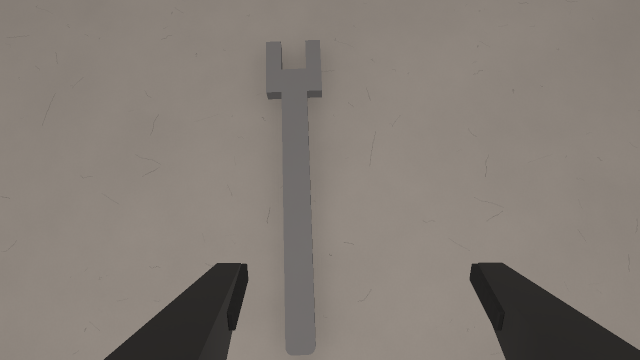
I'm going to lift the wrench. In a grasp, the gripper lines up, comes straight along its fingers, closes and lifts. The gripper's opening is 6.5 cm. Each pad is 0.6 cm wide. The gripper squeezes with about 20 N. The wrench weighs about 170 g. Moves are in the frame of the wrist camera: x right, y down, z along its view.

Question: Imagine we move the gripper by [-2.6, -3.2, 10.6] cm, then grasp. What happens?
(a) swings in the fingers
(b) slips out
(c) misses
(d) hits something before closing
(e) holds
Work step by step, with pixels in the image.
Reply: Open fingertips: [231, 171] and [353, 170]
Their height above the table: 0.4 cm
Way in: clear.
The fingers overlap it by 0.8 cm from their tips.
Width at the pads: 1.3 cm
Once gripped, the pads press on it head-on.
Weight: about 170 g
Center of mass: [296, 169]
The pads can hold that.
Answer: e
